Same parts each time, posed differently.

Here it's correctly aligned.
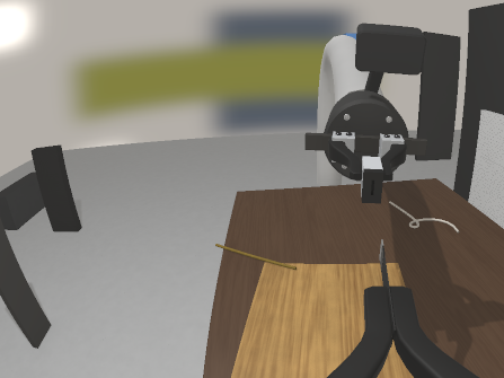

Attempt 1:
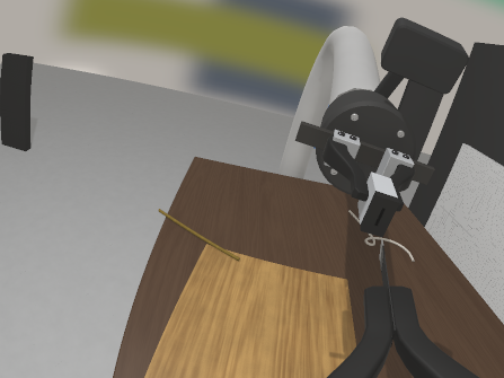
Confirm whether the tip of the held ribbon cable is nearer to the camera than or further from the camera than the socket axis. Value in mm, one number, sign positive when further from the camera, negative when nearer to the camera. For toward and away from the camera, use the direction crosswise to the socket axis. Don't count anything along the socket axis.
2.9
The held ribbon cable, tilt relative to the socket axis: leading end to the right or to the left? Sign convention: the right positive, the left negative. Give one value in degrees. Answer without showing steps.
1.7
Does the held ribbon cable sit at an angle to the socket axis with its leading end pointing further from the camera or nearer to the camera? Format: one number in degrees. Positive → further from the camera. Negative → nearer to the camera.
1.1
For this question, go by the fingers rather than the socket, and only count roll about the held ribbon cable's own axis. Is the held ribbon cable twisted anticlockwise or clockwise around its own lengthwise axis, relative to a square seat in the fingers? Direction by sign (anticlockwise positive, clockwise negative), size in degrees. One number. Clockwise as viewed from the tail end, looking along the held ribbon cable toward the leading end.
0.0
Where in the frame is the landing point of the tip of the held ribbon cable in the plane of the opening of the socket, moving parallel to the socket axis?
(376, 223)
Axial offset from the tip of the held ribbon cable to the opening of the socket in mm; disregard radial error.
18.7 mm

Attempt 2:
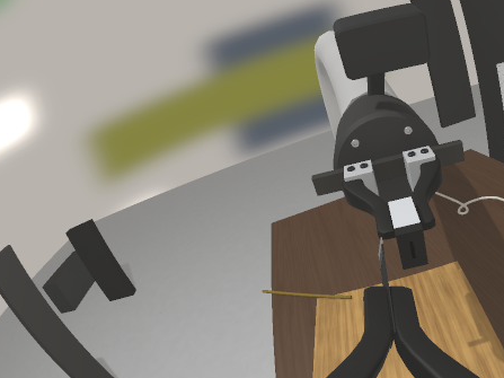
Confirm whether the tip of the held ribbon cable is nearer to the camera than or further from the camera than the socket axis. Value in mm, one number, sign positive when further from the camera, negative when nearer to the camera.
-6.5
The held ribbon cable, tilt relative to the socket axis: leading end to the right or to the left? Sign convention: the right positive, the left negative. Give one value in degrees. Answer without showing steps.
0.0
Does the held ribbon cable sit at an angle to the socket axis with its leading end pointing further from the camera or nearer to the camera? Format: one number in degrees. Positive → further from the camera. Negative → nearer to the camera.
0.0
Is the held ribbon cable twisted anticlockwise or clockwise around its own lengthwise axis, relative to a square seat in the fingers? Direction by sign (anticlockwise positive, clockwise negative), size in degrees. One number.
0.0
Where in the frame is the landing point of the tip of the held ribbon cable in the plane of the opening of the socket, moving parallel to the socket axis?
(380, 245)
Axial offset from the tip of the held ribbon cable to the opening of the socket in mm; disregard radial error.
0.5 mm

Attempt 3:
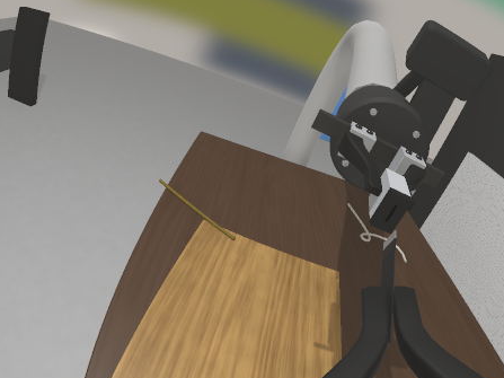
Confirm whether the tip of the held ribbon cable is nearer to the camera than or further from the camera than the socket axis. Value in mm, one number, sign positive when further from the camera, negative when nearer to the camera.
-2.6
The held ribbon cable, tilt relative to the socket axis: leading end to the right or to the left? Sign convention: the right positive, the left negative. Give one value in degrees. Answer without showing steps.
8.4
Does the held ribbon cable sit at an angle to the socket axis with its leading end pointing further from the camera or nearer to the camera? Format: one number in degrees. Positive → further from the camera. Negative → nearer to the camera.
-10.4
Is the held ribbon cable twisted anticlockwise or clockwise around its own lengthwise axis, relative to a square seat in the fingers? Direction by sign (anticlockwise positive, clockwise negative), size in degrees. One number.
-23.5
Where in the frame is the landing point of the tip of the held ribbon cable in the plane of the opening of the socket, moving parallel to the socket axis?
(385, 209)
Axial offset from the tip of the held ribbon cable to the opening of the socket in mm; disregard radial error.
20.7 mm

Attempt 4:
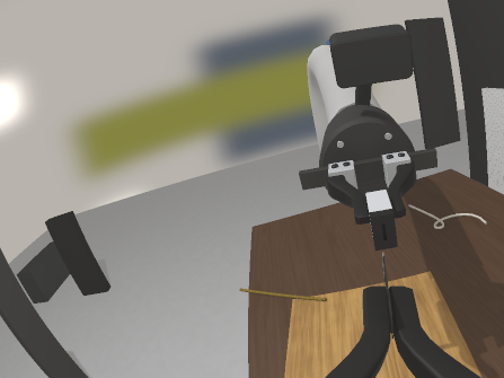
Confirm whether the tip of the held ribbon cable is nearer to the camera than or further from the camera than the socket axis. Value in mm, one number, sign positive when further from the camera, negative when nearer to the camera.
-1.1
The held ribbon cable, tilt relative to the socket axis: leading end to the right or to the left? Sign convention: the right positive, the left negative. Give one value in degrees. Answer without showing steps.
1.1
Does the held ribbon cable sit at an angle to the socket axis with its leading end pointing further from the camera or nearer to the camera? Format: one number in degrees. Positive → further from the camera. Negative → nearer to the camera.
14.3
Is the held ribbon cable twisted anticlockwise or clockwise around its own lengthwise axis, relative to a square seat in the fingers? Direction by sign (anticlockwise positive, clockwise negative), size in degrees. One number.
7.9
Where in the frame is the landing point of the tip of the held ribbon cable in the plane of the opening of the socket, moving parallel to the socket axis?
(377, 232)
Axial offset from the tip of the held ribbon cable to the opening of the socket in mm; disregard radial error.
22.7 mm

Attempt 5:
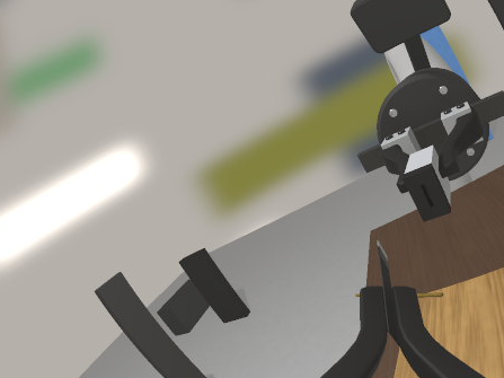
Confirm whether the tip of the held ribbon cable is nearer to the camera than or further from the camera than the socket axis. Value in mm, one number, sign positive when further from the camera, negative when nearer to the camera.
26.3
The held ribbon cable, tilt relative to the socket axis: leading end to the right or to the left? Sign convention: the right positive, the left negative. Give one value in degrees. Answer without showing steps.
-15.6
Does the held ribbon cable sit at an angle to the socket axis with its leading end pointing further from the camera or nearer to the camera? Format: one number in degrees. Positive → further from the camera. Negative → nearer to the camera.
3.3
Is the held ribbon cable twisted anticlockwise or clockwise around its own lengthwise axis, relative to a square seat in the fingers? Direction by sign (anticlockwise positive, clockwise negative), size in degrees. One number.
29.6
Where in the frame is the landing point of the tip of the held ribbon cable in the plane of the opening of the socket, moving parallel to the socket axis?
(383, 244)
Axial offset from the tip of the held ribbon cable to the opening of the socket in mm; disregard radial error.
2.4 mm

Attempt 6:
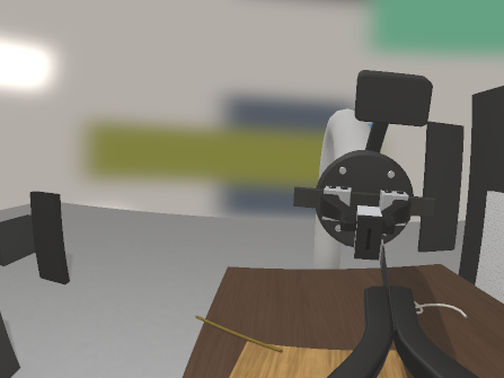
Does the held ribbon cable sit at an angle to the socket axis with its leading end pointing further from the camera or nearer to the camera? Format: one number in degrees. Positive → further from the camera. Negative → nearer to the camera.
-17.1
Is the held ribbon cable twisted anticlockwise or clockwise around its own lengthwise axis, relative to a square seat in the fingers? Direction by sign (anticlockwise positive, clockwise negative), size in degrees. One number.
-0.5
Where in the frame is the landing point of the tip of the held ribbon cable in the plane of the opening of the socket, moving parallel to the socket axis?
(378, 239)
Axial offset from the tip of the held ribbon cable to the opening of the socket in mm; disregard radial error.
12.4 mm

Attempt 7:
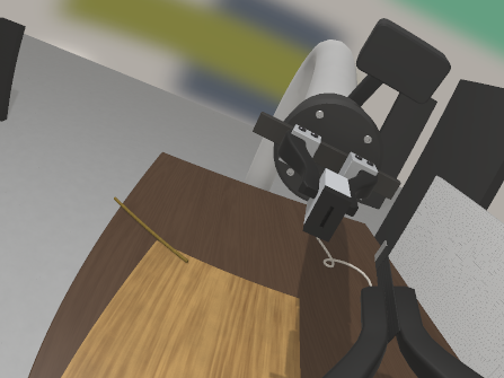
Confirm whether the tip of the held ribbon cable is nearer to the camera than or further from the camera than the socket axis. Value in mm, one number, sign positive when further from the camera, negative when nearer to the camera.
17.4
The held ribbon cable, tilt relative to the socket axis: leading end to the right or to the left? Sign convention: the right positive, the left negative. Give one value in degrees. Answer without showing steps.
4.7
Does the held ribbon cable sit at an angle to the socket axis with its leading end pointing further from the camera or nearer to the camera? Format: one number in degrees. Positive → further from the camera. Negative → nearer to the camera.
-3.2
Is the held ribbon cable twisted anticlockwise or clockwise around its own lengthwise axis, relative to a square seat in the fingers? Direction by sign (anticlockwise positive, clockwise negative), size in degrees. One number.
-23.6
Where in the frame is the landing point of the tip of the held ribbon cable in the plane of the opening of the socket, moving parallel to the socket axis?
(380, 247)
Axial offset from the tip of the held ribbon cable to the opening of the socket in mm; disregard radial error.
0.6 mm
